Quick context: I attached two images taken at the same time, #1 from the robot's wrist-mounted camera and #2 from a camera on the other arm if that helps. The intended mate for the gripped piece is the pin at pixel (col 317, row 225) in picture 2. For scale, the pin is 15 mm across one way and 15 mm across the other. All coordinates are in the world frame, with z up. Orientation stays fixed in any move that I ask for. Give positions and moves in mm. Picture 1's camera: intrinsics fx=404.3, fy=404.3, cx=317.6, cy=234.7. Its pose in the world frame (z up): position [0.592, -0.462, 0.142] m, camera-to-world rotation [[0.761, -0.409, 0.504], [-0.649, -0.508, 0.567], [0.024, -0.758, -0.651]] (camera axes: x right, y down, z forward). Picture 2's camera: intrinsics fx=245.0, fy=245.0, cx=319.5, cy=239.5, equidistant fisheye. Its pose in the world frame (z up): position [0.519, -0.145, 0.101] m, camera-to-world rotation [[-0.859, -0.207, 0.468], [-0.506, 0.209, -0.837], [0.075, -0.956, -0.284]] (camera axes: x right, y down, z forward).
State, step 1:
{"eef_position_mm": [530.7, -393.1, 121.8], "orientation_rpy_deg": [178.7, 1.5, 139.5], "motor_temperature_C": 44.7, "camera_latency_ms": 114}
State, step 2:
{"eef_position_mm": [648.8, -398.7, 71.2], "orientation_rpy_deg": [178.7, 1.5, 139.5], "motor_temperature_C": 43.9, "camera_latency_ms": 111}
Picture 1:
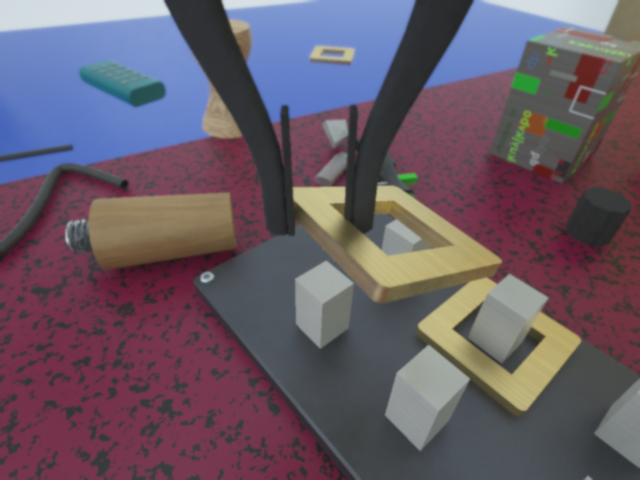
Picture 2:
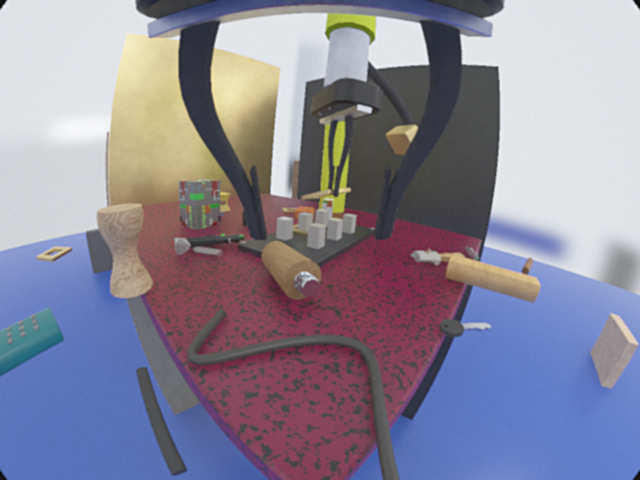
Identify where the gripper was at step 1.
[530.7, -393.1, 121.8]
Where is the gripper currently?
[648.8, -398.7, 71.2]
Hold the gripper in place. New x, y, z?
[648.8, -398.7, 71.2]
